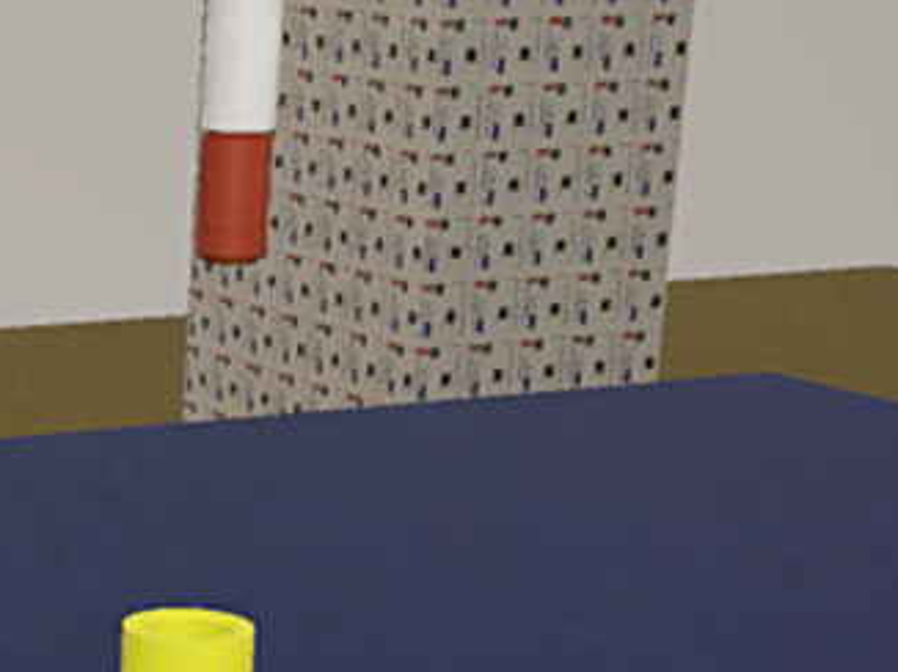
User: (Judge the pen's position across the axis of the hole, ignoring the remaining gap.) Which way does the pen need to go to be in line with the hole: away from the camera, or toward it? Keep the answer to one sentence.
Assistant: It needs to go toward the camera.
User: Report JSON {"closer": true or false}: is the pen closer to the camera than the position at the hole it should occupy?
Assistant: {"closer": false}
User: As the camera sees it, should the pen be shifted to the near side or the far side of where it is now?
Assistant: the near side
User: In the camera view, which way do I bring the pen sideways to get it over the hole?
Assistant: To the left
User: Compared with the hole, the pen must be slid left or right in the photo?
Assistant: Left
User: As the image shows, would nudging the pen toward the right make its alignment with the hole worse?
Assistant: Yes
